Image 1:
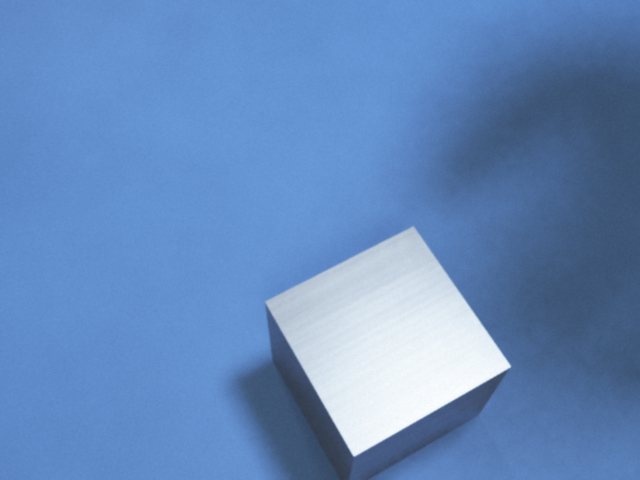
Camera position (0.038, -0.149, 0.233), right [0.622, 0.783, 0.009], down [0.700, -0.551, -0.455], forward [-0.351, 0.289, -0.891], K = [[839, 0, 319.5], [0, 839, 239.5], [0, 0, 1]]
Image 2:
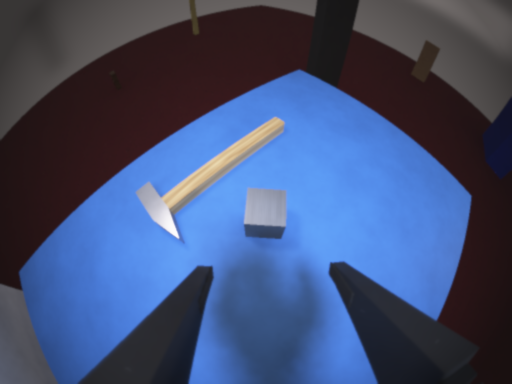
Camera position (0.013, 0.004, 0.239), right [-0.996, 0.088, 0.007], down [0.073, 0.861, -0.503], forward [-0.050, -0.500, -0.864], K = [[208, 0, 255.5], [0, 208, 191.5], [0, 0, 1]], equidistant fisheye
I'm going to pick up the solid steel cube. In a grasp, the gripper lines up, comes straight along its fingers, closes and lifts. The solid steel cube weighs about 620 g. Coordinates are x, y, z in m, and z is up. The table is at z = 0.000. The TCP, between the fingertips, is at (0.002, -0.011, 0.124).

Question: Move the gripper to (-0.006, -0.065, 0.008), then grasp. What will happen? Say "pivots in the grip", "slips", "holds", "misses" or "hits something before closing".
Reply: misses

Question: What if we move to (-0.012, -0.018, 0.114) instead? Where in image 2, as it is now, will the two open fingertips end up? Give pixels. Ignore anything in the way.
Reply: (237, 262) and (340, 257)

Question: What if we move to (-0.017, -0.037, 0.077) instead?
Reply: (246, 247) and (325, 244)

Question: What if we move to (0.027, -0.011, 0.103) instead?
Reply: (182, 276) and (280, 278)

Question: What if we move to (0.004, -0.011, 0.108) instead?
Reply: (214, 275) and (317, 272)
